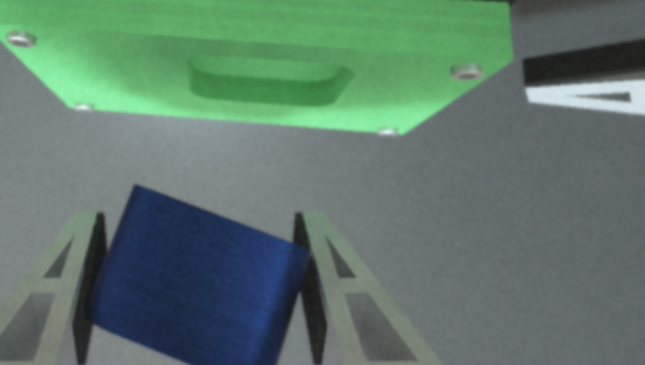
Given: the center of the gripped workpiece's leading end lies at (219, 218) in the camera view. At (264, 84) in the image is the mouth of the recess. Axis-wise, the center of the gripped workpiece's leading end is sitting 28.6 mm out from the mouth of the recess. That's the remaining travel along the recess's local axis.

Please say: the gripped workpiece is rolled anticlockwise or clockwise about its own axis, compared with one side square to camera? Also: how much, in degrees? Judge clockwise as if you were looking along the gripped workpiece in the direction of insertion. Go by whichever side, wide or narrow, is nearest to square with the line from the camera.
1.0° clockwise

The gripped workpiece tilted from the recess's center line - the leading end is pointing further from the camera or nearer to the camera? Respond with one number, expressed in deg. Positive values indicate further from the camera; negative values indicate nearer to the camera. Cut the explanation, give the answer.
-1.2

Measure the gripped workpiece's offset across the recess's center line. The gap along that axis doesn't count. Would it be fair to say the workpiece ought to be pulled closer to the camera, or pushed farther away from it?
pushed

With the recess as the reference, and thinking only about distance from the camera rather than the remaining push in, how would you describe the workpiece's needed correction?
Further from the camera

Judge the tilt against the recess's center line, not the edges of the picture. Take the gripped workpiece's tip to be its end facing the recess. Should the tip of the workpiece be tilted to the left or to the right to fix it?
The tip should be tilted to the left.

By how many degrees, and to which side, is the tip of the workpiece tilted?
15.1° to the right

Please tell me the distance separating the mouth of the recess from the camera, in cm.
12.5 cm

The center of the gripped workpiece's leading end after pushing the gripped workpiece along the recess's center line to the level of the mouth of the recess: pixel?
(230, 73)

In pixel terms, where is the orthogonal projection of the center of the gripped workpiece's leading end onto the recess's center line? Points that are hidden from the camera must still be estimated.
(256, 223)
